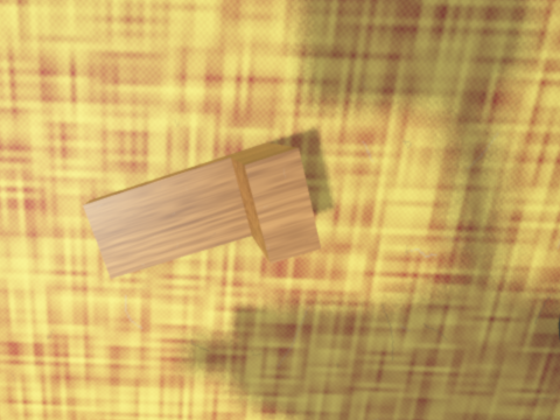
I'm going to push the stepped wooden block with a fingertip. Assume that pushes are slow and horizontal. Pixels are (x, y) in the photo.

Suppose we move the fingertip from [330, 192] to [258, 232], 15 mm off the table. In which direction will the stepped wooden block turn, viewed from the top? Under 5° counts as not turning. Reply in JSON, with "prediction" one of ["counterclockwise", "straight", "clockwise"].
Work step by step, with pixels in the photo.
In the photo, it goes mostly left.
The center of mass is at [217, 207].
The push's line passes below the center of mass.
Pushing left, below the center of mass, turns it clockwise.
Answer: {"prediction": "clockwise"}
